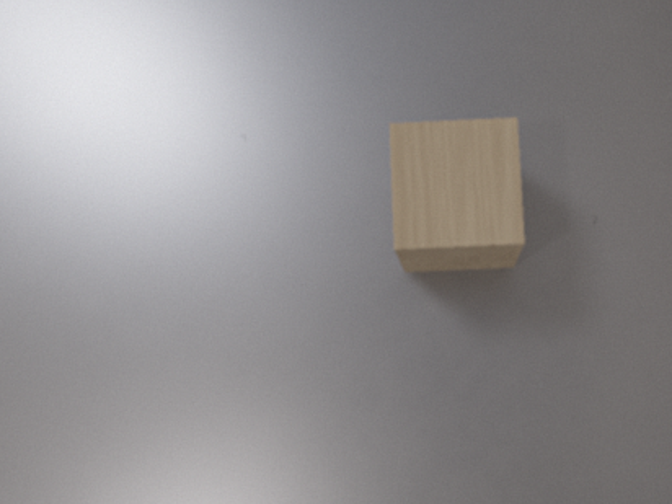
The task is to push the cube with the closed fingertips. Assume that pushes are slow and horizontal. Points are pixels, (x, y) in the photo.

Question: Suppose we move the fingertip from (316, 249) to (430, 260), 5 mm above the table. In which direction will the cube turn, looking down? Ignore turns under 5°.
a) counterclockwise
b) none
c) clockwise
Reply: a
